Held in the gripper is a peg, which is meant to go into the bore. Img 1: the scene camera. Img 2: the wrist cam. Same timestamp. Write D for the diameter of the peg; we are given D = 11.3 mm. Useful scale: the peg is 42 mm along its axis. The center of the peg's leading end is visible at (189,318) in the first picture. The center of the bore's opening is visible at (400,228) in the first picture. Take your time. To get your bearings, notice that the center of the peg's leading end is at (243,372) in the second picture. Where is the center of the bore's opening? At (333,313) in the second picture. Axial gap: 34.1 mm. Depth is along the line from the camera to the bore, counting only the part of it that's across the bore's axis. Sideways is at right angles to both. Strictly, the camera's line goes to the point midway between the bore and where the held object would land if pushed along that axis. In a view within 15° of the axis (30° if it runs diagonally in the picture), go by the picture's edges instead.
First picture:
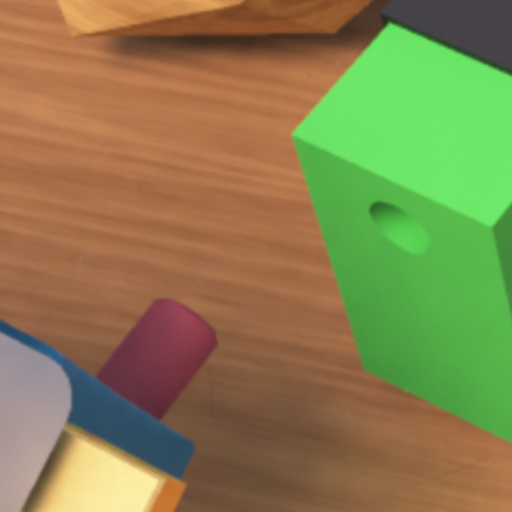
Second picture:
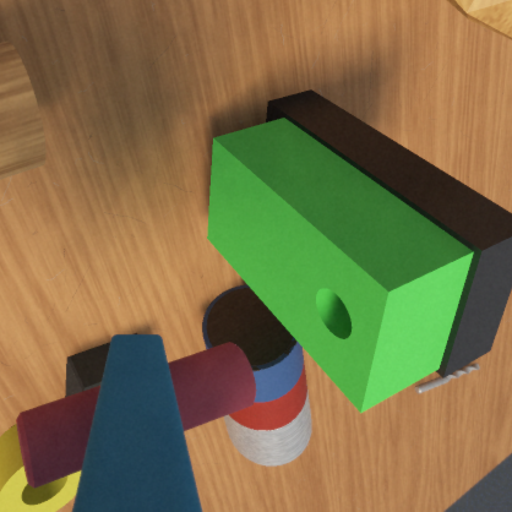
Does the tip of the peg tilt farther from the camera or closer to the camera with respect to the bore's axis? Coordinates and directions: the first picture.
closer
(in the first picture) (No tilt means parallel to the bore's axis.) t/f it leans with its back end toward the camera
false
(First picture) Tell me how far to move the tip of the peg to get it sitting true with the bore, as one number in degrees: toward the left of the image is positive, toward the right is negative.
-3.0°
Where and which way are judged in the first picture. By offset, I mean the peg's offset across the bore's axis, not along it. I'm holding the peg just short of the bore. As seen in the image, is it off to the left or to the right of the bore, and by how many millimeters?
To the left, 15.5 mm
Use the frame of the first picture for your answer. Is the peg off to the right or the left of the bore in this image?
The left
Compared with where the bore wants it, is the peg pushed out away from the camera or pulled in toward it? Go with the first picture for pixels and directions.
Pulled in
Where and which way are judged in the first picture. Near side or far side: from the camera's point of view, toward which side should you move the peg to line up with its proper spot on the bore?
Far side
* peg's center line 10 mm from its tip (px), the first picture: (147,372)
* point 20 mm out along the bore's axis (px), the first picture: (323,321)
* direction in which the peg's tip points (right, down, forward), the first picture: [0.49, -0.75, 0.44]
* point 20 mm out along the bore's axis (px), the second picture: (264,345)
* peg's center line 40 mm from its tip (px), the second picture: (33,447)
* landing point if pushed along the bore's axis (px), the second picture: (375,308)
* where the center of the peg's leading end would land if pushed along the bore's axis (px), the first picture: (327,158)
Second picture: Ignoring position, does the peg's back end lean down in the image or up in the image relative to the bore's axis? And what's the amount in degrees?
up, 4.9°
